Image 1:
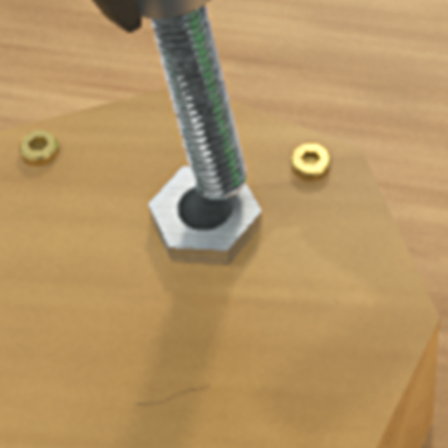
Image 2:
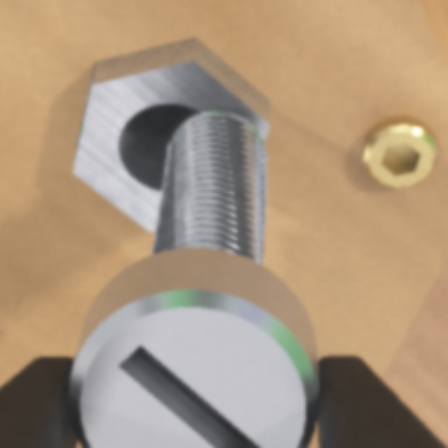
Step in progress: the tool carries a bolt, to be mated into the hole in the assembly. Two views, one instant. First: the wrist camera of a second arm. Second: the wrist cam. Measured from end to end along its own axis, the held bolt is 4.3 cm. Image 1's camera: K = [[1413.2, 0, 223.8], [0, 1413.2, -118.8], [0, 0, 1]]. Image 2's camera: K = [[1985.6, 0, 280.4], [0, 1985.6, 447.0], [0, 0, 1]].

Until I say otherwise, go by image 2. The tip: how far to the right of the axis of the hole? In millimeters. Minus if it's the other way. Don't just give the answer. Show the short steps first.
Tip at (217, 155), hole at (170, 148)
Gap along the axis ≈ 2.1 mm
Pushed straight in, it lands at (218, 141)
Its miss has a component of 47.2 px to the right
Scale that way ≈ 12.51 px/mm
Offset = 47.2 / 12.51 = 3.8 mm
=> 3.8
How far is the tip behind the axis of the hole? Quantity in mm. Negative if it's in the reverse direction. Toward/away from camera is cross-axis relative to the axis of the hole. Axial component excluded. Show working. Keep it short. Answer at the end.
Image 2: tip at (217, 155), hole at (170, 148)
Image 1: tip at (221, 181), hole at (204, 207)
Let g be the gap along the axis, d the offset away from image 2's camera, and s the offset to the right in image 2
s ≈ 3.8 mm
In image 2 it looks 0.2 mm out along the axis: 0.54 g + 0.84 d - 0.02 s = 0.2
In image 1 it looks 3.4 mm out along the axis: 0.61 g - 0.71 d + 0.36 s = 3.4
Solving: g = 2.1 mm, d = -1.0 mm
=> -1.0
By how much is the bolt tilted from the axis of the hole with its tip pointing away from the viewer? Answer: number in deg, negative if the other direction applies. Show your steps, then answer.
Tip at (217, 155)
30 mm back along its center line: (202, 318)
If it were straight, that would be at (205, 396)
The difference has a component of 72.1 px toward the viewer
At about 11.75 px/mm, that's 72.1 / 11.75 = 6.1 mm
Its rear end leans asin(6.1 / 30) = 12° that way, so its tip points away from the viewer
=> 12
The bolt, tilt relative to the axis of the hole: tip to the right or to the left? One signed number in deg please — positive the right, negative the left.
1
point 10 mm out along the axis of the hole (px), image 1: (199, 163)
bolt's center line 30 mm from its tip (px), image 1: (179, 19)
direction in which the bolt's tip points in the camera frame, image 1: [0.19, 0.85, 0.50]
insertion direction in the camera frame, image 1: [0.06, 0.76, 0.64]
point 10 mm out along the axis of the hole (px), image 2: (164, 219)
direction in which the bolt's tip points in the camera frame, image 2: [0.01, -0.49, 0.87]
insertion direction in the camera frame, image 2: [0.00, -0.65, 0.76]
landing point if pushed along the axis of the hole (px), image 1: (222, 190)
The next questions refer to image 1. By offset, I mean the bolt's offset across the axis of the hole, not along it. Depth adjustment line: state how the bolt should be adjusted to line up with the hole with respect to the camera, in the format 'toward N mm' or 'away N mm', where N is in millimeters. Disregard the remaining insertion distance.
toward 2.7 mm
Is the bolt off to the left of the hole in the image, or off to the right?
It's off to the right.
